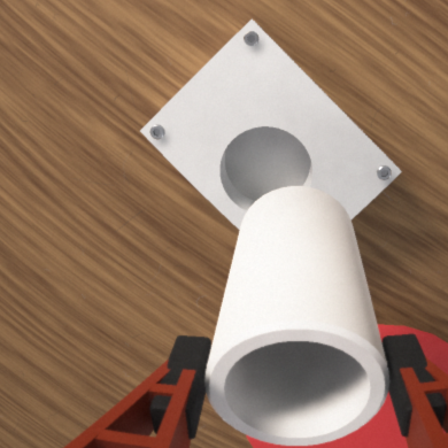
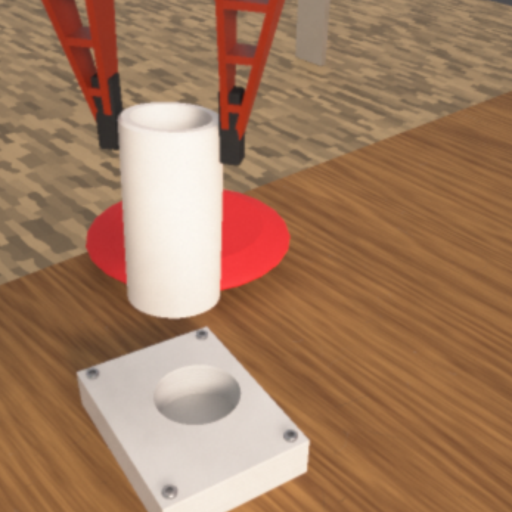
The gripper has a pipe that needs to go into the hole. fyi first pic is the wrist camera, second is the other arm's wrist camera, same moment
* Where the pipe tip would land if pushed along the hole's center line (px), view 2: (179, 372)
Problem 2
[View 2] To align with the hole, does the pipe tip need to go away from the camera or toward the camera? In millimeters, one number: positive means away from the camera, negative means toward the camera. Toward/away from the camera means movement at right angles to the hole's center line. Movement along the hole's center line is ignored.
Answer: -14.9
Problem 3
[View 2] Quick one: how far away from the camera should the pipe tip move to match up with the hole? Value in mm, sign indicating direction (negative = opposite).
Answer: -14.9
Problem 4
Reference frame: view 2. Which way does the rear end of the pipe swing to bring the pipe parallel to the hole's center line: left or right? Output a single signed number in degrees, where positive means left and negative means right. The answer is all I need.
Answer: 3
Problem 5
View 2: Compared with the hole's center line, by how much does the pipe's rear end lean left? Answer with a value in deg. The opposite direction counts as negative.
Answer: -3
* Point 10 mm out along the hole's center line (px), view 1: (264, 178)
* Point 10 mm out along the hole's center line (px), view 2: (196, 376)
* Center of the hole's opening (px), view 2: (197, 393)
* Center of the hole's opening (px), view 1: (266, 172)
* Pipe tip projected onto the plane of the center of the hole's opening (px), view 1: (294, 199)
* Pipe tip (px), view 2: (174, 293)
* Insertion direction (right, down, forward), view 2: [-0.05, 0.79, 0.61]
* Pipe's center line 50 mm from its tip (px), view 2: (172, 178)
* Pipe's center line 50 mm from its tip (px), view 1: (297, 328)
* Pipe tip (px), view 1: (296, 238)
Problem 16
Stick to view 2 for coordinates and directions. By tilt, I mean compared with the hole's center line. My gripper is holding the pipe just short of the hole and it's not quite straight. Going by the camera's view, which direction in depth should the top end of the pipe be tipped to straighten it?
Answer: Toward the camera
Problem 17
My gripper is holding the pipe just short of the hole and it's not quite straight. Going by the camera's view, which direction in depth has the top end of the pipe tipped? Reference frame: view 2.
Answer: Away from the camera
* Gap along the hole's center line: 43.5 mm
